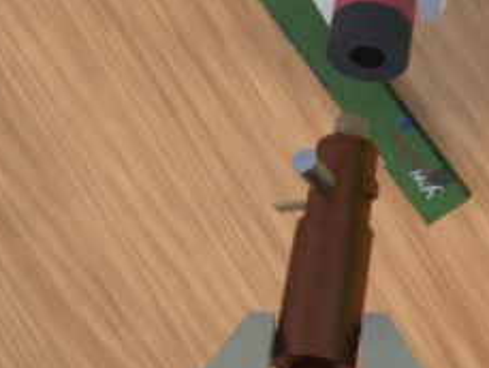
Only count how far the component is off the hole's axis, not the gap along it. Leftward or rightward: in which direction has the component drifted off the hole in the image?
Leftward
